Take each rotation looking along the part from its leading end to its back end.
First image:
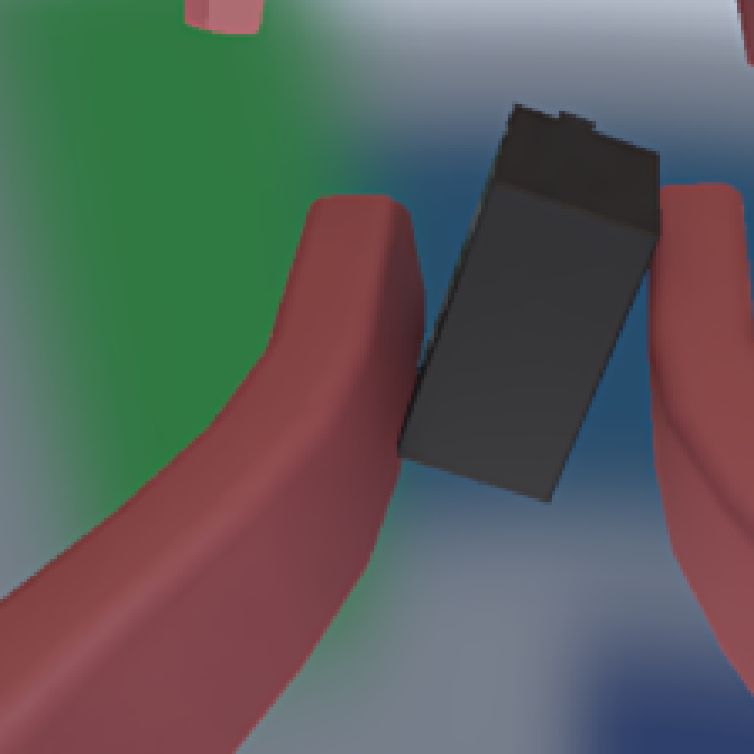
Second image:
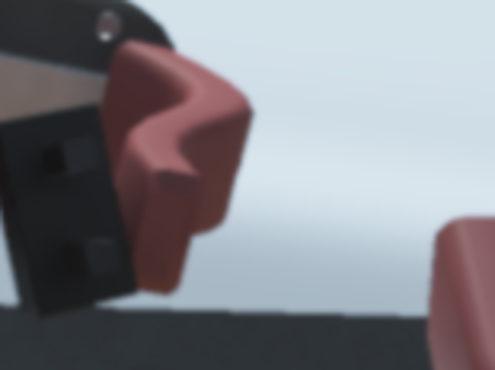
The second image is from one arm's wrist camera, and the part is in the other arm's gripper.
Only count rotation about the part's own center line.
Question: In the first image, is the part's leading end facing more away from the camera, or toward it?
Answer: away

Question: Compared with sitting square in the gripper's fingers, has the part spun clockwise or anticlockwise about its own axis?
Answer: anticlockwise
